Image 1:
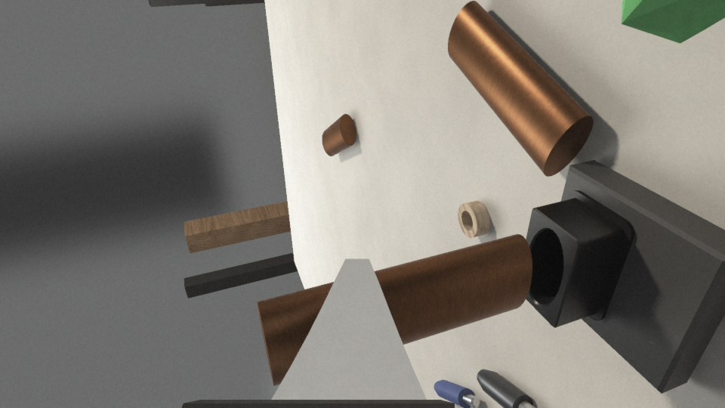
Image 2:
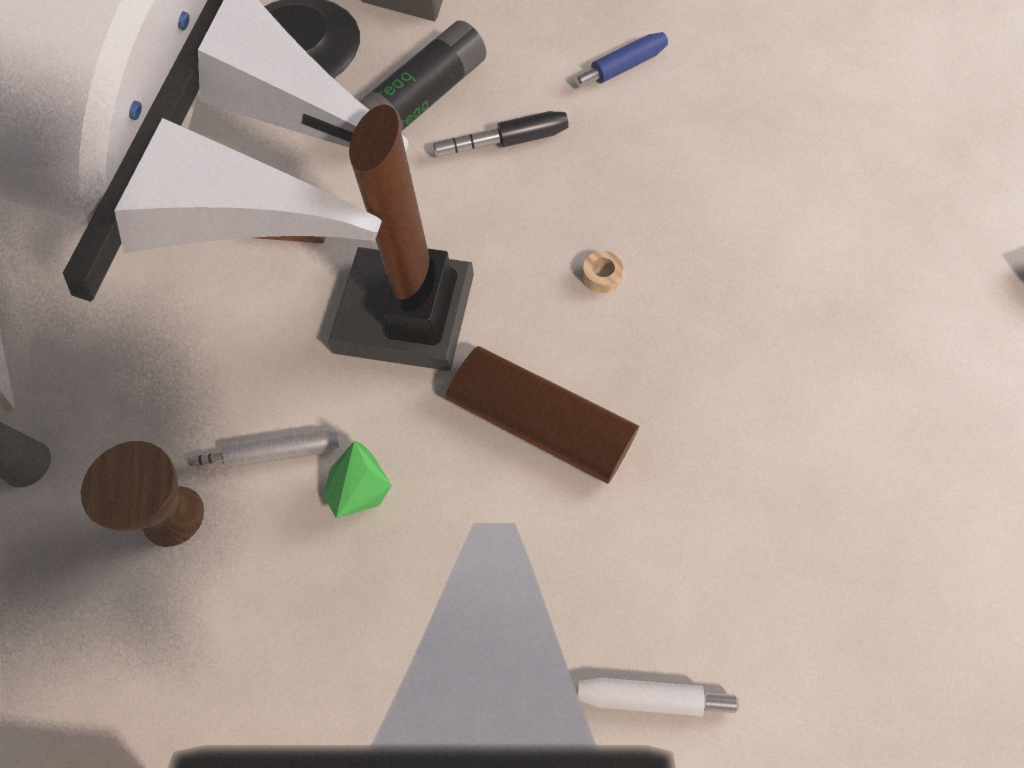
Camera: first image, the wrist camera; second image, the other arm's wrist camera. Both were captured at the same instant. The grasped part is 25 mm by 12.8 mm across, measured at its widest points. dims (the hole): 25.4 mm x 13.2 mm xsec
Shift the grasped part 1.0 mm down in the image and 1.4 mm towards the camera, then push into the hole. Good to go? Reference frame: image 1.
No. That move goes the wrong way. Shift the grasped part 1.0 mm down in the image and 1.4 mm away from the camera. Then slide it straight in.
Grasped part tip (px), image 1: [514, 272]
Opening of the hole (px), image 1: [543, 268]
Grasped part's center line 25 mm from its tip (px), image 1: [433, 296]
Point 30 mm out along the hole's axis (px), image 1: [449, 296]
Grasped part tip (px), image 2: [410, 269]
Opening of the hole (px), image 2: [415, 281]
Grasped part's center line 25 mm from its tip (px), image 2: [398, 227]
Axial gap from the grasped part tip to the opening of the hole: 10.0 mm
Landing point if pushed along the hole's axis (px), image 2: [414, 285]
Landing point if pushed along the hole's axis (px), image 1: [544, 264]
